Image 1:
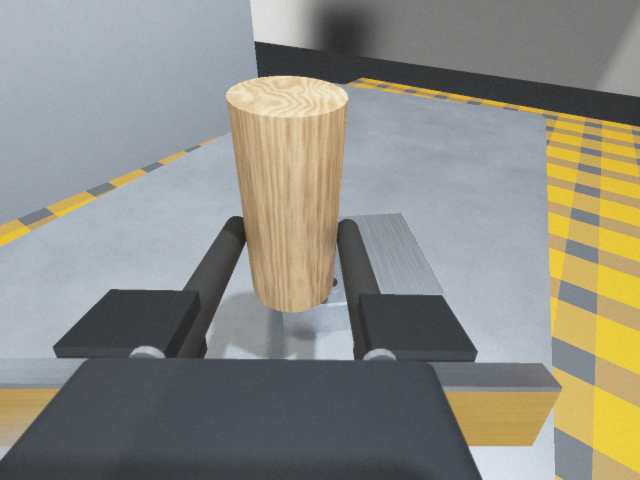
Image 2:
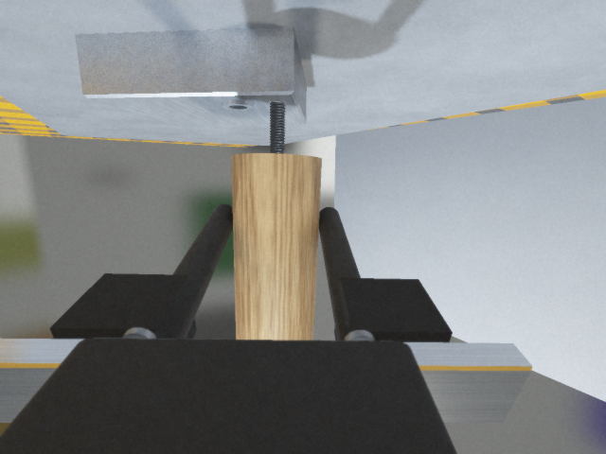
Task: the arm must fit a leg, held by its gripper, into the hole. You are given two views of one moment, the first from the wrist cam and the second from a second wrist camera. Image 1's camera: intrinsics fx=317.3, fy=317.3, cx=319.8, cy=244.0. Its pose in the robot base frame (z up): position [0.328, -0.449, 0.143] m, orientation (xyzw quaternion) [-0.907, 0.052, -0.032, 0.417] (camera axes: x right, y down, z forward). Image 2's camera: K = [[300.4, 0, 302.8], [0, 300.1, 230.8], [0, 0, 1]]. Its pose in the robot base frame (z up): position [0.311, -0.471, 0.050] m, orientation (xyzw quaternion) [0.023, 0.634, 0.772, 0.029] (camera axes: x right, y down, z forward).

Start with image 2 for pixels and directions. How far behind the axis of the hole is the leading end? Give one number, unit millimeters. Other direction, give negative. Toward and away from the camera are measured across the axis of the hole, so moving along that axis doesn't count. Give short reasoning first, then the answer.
Image 2: leading end at (277, 102), hole at (238, 107)
Image 1: leading end at (294, 307), hole at (330, 281)
Let g be the gap along the axis, d the offset away from image 2's camera, and s the offset to the right in image 2
s ≈ 15.4 mm
In image 2 it looks -2.2 mm out along the axis: 0.98 g + 0.19 d - 0.01 s = -2.2
In image 1 it looks -12.4 mm out along the axis: 0.68 g + 0.73 d + 0.03 s = -12.4
Solving: g = 1.6 mm, d = -19.1 mm
Final answer: -19.1
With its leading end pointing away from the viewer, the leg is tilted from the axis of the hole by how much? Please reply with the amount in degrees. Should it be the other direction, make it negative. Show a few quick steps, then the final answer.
Leading end at (277, 102)
50 mm back along its center line: (276, 237)
If it were straight, that would be at (279, 236)
The difference has a component of 1.1 px toward the viewer
At about 0.55 px/mm, that's 1.1 / 0.55 = 2.0 mm
Its tail end leans asin(2.0 / 50) = 2° that way, so its leading end points away from the viewer
Final answer: 2
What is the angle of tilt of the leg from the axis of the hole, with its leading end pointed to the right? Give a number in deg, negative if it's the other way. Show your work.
Leading end at (277, 102)
50 mm back along its center line: (276, 237)
If it were straight, that would be at (279, 236)
The difference has a component of 3.7 px to the left
At about 2.54 px/mm, that's 3.7 / 2.54 = 1.5 mm
Its tail end leans asin(1.5 / 50) = 2° that way, so its leading end points to the right
Final answer: 2
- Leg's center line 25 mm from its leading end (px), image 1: (293, 270)
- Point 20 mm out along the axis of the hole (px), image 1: (331, 252)
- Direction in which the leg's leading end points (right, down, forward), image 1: [-0.04, 0.73, 0.68]
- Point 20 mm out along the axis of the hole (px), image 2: (240, 156)
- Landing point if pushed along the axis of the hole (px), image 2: (277, 97)
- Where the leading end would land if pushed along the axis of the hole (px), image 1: (294, 309)
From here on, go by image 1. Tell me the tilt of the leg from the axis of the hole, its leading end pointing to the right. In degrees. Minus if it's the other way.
-1
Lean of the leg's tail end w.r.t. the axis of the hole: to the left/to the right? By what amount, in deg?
1 degree right
